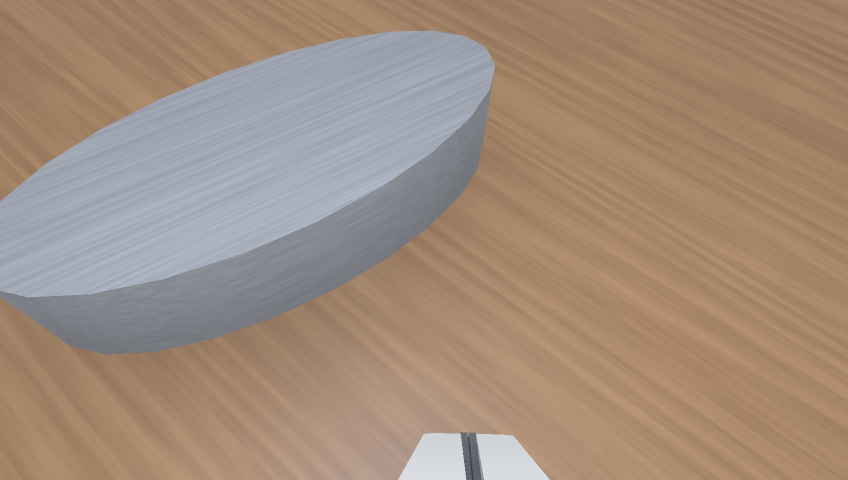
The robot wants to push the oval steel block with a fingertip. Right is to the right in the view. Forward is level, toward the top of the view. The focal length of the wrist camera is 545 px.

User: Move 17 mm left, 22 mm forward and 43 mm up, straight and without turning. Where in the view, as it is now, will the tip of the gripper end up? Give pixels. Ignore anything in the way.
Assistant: (370, 231)

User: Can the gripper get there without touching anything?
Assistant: Yes.
